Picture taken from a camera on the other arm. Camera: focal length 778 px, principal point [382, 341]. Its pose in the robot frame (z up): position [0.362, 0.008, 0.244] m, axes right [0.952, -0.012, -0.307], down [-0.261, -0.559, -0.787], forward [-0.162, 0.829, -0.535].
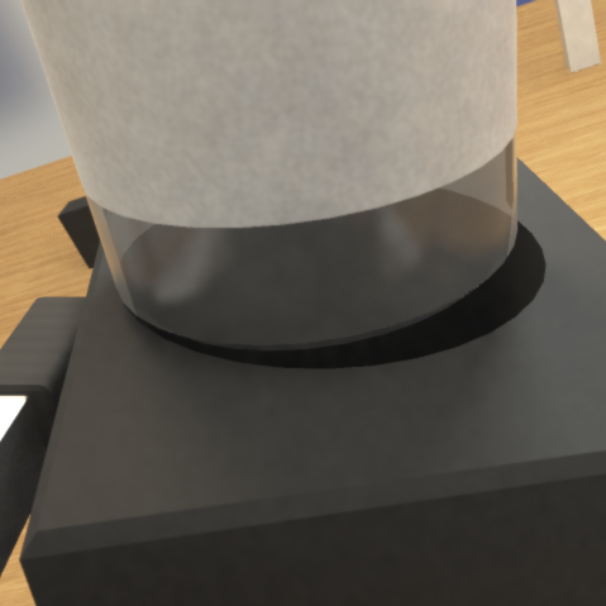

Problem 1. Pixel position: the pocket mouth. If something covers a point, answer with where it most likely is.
[333, 251]
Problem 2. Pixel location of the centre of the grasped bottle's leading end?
[318, 249]
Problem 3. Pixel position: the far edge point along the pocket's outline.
[328, 178]
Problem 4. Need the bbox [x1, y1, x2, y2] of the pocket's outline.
[116, 178, 545, 368]
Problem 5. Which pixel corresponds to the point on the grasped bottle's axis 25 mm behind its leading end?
[285, 44]
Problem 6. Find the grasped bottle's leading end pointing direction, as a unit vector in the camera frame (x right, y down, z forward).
[0.10, 0.83, 0.55]
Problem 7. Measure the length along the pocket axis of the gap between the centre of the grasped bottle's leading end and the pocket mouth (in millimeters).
2.4 mm
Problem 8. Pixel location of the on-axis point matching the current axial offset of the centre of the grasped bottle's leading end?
[332, 235]
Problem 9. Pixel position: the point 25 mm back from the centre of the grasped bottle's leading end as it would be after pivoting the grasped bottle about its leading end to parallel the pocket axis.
[307, 41]
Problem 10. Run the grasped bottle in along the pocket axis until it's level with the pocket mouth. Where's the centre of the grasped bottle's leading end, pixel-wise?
[319, 265]
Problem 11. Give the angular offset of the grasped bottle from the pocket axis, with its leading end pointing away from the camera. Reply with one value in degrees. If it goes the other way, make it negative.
0.7
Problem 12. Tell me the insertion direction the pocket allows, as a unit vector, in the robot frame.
[-0.30, -0.03, -0.95]
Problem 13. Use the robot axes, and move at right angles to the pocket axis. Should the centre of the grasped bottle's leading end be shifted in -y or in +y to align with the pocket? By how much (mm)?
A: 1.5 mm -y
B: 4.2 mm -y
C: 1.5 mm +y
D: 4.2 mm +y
D
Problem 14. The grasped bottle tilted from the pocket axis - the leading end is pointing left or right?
right
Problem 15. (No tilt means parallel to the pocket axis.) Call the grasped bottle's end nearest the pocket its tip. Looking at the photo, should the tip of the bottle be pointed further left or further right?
It should be pointed further left.
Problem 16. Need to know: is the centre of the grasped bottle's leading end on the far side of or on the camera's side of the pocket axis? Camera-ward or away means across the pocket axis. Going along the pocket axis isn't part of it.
camera's side
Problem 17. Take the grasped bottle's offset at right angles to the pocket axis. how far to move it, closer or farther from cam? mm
farther, 4.0 mm
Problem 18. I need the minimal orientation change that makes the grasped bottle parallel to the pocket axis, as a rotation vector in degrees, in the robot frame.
[-1, 5, 0]
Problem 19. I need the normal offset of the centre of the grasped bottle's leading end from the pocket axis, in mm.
4.5 mm
